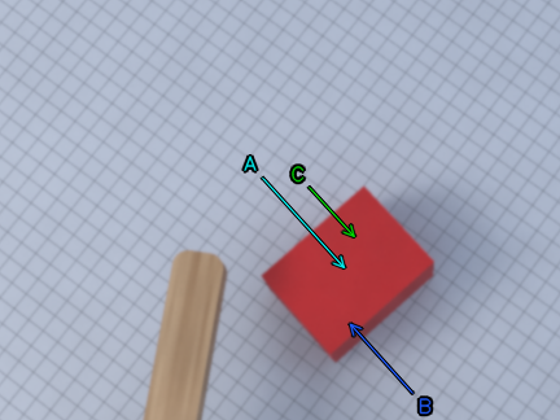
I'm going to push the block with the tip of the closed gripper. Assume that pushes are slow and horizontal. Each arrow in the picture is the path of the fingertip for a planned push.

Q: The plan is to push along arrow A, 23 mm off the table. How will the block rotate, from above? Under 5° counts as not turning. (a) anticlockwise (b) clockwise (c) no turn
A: c
